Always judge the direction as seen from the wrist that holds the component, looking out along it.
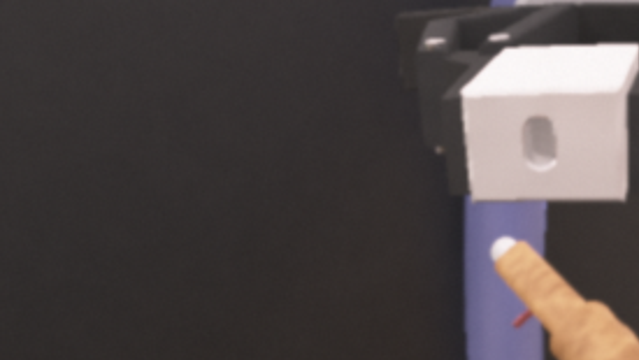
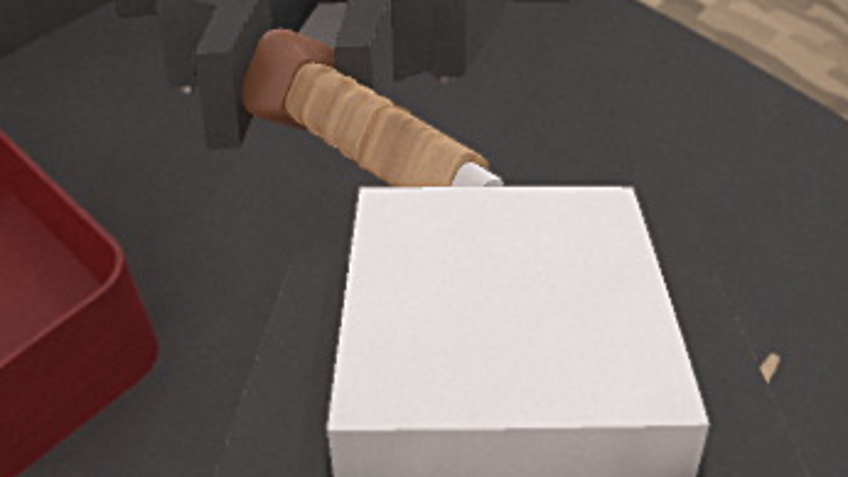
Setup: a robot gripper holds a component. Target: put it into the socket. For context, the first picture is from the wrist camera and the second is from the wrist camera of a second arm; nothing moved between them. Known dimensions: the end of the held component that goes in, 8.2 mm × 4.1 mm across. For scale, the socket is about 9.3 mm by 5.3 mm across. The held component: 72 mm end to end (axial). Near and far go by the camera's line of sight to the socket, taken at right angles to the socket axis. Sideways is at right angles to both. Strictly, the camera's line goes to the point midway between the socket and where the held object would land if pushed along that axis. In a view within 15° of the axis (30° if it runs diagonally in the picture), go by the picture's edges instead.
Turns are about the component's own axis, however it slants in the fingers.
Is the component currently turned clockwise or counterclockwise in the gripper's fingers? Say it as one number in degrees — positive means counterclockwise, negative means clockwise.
30
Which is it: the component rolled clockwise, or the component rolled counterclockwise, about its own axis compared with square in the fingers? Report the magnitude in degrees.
30° counterclockwise
